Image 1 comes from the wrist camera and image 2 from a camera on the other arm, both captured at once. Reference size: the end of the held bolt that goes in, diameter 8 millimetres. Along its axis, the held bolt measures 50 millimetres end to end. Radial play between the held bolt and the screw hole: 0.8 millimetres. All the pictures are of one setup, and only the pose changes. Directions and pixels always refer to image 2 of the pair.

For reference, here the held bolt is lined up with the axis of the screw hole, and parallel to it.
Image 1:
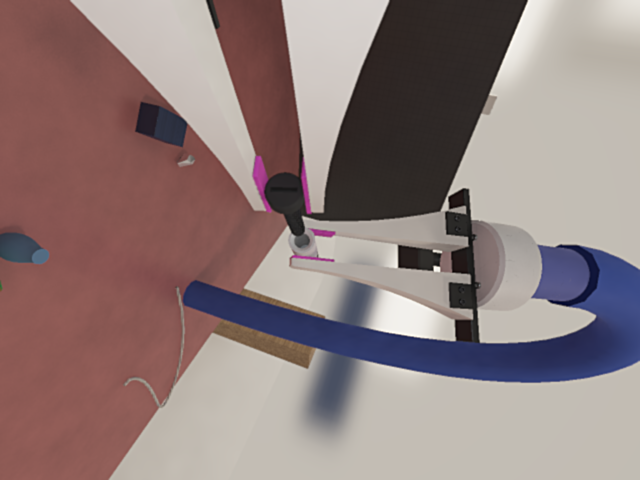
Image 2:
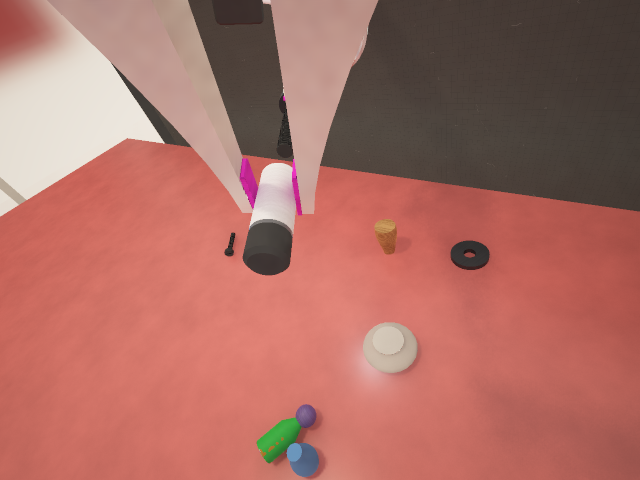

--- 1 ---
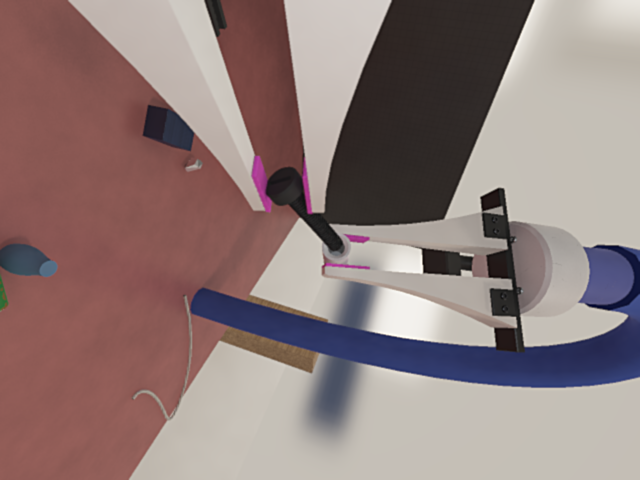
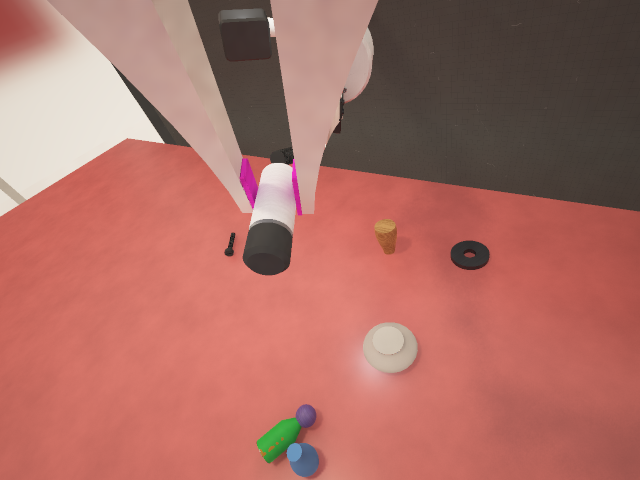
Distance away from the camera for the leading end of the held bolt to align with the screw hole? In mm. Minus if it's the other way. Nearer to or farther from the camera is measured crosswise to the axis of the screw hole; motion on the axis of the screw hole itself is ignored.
-0.8
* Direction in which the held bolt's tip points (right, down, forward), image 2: [-0.30, 0.37, -0.88]

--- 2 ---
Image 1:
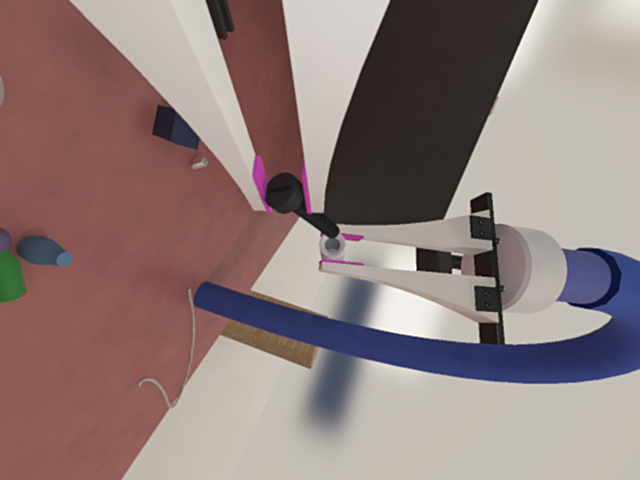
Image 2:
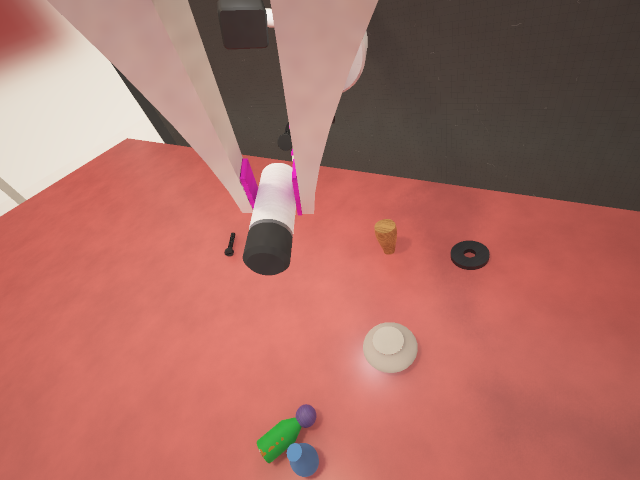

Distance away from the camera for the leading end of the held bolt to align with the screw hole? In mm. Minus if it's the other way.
0.3
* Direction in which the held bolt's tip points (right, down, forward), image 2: [-0.07, 0.44, -0.89]

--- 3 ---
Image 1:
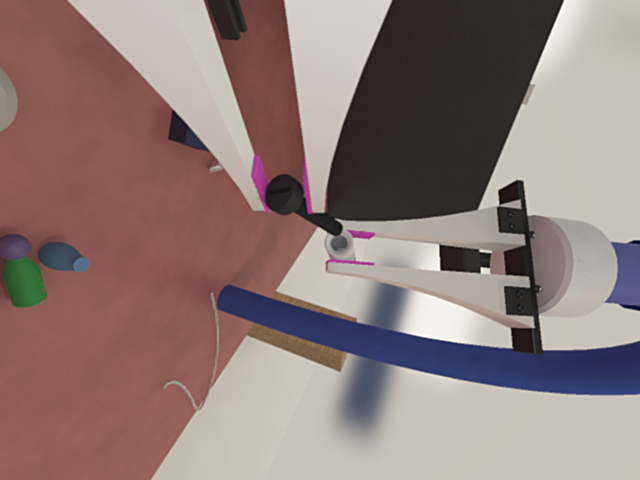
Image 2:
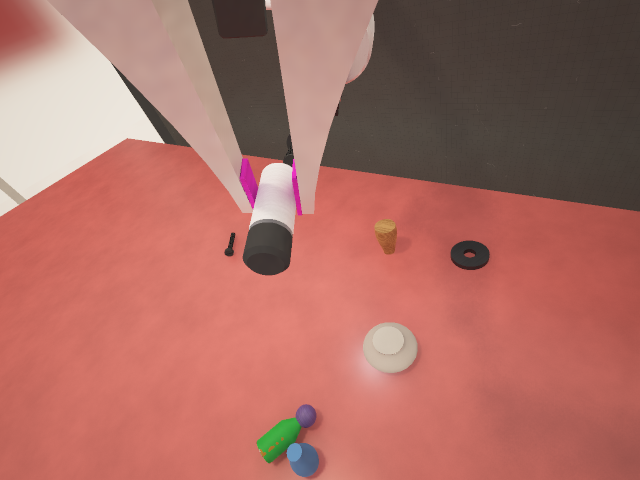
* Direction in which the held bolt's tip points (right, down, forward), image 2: [-0.03, 0.49, -0.87]
